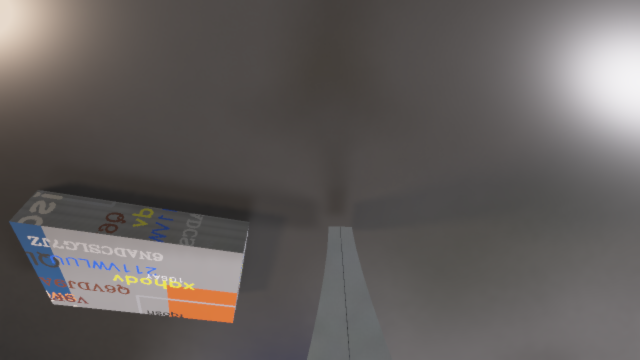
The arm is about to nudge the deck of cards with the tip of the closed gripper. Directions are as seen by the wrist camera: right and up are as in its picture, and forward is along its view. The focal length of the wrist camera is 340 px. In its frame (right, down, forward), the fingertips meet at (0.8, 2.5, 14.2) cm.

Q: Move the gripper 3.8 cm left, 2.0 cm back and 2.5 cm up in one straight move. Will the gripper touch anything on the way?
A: No

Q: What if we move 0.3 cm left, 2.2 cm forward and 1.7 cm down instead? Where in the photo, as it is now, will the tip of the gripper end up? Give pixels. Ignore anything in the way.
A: (330, 266)

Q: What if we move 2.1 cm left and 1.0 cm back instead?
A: (286, 242)
